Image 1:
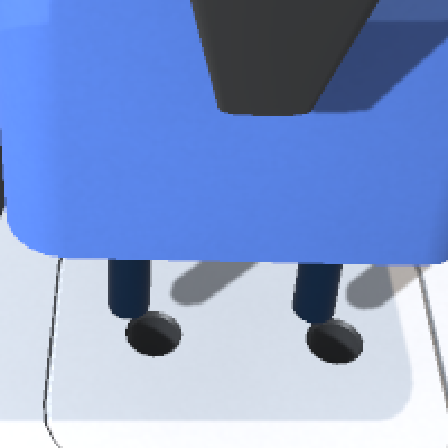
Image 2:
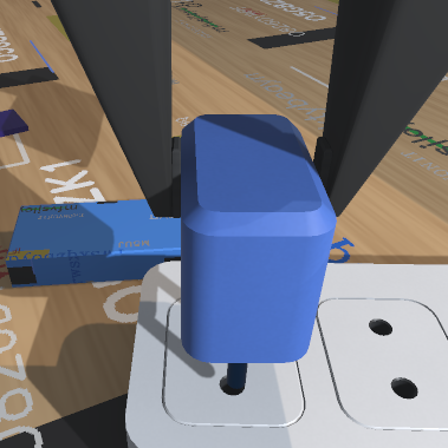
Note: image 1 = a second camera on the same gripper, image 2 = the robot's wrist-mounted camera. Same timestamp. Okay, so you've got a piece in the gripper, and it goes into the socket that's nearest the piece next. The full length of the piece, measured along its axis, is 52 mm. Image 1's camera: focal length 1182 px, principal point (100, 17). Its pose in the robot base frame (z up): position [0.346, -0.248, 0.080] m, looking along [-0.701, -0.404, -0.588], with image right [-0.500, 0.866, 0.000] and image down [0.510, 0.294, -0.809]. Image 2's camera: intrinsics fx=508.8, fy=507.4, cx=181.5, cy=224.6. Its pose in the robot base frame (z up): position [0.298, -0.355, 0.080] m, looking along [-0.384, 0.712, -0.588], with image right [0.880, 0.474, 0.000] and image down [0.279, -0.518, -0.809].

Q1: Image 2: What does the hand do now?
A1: Shift the piece 0.5 mm left and 2.7 mm away from the camera. Then slide it straight in.
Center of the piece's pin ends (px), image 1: (220, 308)
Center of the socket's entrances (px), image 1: (243, 337)
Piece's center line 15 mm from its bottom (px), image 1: (229, 204)
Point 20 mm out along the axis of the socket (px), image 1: (258, 201)
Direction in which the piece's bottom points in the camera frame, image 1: [0.00, 0.81, 0.59]
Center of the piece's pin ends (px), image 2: (232, 348)
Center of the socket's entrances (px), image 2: (230, 352)
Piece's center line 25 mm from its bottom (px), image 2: (239, 270)
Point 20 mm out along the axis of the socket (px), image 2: (234, 294)
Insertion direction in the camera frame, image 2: [0.00, 0.81, 0.59]
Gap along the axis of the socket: 4.7 mm
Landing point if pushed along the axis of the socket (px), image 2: (231, 361)
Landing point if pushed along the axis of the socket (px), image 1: (218, 337)

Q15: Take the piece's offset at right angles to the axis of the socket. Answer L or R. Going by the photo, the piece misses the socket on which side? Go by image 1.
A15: L

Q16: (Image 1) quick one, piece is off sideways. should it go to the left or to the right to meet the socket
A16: to the right
